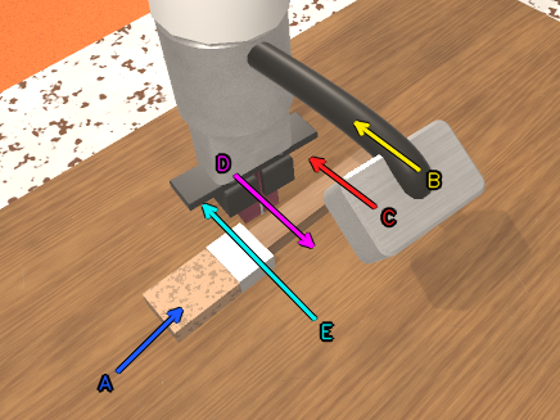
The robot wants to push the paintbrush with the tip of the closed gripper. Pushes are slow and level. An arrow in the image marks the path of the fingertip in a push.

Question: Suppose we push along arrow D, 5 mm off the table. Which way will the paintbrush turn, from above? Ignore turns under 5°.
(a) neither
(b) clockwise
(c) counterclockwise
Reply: b
